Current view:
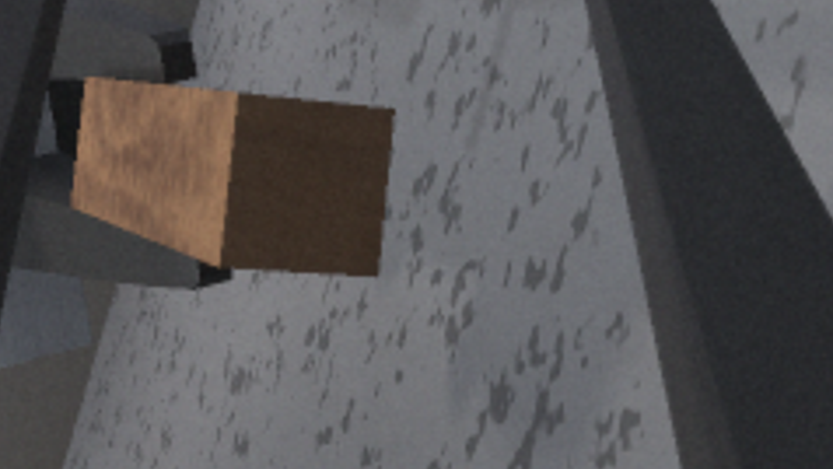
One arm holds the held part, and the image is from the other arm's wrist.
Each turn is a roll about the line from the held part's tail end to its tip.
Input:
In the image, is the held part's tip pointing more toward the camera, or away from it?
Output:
toward
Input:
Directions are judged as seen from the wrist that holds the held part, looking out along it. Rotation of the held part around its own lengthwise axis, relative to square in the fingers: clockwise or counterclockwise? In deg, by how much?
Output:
counterclockwise, 17 degrees
